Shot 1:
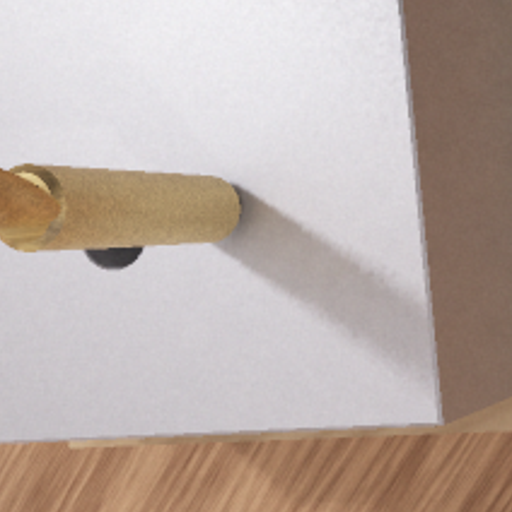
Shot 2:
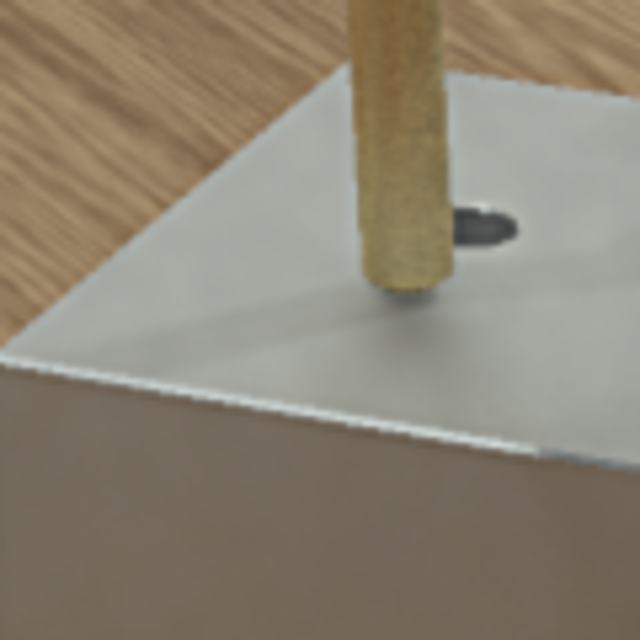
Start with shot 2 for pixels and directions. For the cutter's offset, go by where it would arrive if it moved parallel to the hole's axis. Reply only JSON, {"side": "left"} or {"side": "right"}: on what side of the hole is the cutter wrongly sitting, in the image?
{"side": "left"}

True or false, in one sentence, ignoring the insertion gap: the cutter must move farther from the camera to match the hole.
True, it must move farther from the camera.

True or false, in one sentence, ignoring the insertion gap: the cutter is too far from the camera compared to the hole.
False, it is not too far from the camera.

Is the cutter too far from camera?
No

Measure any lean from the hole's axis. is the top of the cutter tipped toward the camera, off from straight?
yes

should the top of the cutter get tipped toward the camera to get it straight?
no

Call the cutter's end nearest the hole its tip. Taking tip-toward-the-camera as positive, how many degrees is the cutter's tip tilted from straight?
-4.6 degrees

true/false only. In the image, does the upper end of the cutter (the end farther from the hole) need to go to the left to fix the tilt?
false

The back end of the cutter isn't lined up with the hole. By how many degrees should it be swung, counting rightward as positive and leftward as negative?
+2.7°

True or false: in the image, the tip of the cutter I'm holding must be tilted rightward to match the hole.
False
